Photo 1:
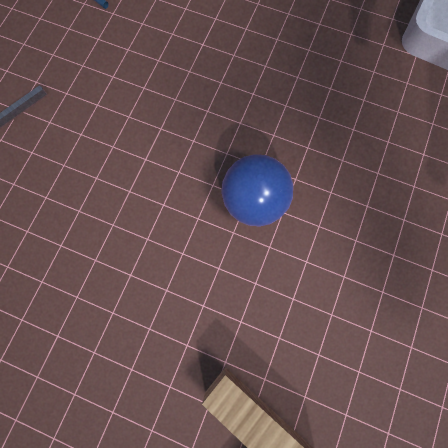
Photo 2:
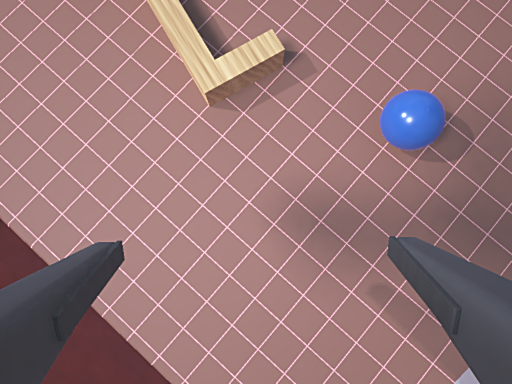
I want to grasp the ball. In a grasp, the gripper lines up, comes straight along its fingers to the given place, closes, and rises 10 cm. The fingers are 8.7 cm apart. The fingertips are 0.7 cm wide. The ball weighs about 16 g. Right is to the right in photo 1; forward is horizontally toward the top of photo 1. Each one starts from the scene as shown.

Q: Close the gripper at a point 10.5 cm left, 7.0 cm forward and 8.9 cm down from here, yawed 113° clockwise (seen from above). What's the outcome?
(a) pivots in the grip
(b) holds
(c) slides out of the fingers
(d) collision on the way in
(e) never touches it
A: b

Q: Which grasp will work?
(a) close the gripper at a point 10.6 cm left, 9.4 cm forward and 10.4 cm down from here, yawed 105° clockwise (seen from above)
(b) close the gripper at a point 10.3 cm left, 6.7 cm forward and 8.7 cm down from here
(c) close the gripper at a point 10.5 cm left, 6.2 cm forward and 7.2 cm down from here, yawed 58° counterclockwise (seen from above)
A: (b)

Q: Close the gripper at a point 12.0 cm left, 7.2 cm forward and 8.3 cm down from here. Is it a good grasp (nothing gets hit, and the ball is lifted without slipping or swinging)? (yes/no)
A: no

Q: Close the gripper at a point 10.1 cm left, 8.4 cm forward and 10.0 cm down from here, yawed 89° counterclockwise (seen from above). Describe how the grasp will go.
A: A finger catches its edge, and pushes it aside.

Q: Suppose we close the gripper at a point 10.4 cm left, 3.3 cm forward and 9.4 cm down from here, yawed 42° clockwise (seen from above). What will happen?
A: A finger hits the ball on the way in.
